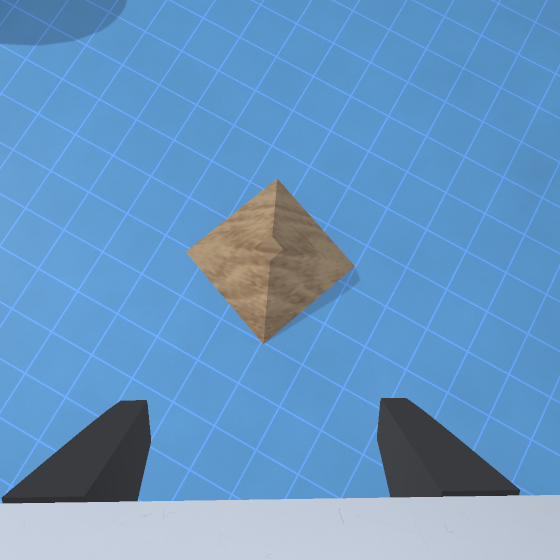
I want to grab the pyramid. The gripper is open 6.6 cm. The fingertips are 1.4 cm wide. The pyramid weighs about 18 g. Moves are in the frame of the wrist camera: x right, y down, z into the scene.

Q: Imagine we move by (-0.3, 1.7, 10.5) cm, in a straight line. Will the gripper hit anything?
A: Yes.

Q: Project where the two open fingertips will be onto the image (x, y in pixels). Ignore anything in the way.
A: (197, 395) and (330, 394)

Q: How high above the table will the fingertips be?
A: -1.7 cm

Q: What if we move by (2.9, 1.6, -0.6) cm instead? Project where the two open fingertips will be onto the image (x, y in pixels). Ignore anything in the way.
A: (247, 484) and (486, 481)

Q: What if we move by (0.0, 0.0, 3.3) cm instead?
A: (173, 394) and (360, 392)
